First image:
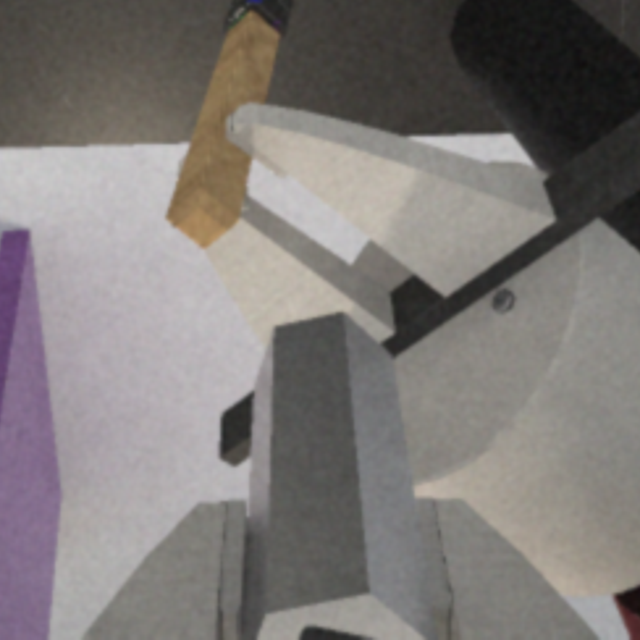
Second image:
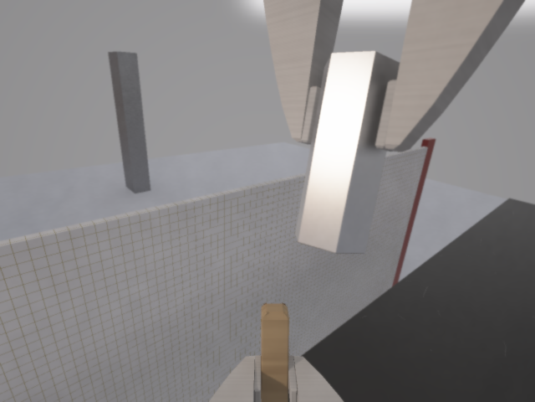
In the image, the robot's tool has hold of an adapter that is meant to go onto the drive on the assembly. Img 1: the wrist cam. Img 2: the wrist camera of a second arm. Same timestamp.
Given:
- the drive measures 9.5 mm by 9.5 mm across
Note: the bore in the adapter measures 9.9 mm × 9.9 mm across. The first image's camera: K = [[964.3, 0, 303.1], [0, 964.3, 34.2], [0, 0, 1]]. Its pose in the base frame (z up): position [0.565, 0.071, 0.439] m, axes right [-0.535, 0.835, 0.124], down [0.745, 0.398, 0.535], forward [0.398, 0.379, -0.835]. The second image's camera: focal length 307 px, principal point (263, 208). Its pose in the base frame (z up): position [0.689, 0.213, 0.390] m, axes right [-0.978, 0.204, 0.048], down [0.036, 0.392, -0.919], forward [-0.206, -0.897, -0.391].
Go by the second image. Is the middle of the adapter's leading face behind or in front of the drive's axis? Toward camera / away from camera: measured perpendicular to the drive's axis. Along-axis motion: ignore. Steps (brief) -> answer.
The second image: leading end at (327, 243), drive at (274, 307)
The first image: leading end at (322, 368), drive at (200, 225)
Let g be the gap along the axis, d the offset away from the second image's camera, and s the offset to the right in the second image
s ≈ 15.8 mm
In the second image it looks 16.9 mm out along the axis: 0.89 g + 0.46 d - 0.04 s = 16.9
In the first image it looks 22.5 mm across the axis (right is positive): -0.81 d + 0.59 s = 22.5
Solving: g = 28.1 mm, d = -16.3 mm
=> in front
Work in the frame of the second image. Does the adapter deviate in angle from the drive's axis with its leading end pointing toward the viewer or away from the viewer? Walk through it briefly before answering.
If it were straight, the adapter would be seen about 74° from end-on
It's seen about 78° from end-on
Its rear end leans 78 - 74 = 4° away from the viewer, so its leading end points toward the viewer
=> toward
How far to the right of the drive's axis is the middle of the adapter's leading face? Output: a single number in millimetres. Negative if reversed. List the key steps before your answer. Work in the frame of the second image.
Leading end at (327, 243), drive at (274, 307)
Gap along the axis ≈ 28.3 mm
Pushed straight on, it lands at (324, 337)
Its miss has a component of 49.8 px to the right
Scale that way ≈ 3.15 px/mm
Offset = 49.8 / 3.15 = 15.8 mm
=> 15.8
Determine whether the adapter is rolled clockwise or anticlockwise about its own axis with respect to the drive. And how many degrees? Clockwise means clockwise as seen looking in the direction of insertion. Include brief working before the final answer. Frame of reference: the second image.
Across its leading end, its midline runs from (299, 243) to (352, 244)
Matched to the drive, that would run from (293, 238) to (361, 248)
So it's rolled about 28° anticlockwise
=> 28° anticlockwise
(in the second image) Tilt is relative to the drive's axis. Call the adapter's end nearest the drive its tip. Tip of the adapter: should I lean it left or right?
Right.
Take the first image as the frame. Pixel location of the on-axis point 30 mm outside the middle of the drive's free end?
(164, 353)
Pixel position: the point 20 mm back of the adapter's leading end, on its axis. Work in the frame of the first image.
(328, 470)
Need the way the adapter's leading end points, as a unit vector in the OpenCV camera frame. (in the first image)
[-0.01, -0.30, 0.95]
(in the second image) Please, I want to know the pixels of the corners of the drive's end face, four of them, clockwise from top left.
(263, 302), (285, 302), (286, 313), (263, 313)
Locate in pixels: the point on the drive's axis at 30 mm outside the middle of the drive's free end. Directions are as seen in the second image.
(275, 223)
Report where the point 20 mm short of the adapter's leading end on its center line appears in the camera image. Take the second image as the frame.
(341, 171)
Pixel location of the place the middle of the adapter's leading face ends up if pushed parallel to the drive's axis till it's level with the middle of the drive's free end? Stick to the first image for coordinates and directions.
(331, 245)
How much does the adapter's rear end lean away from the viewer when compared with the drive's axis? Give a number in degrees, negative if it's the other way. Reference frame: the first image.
-9
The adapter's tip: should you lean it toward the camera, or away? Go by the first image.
toward
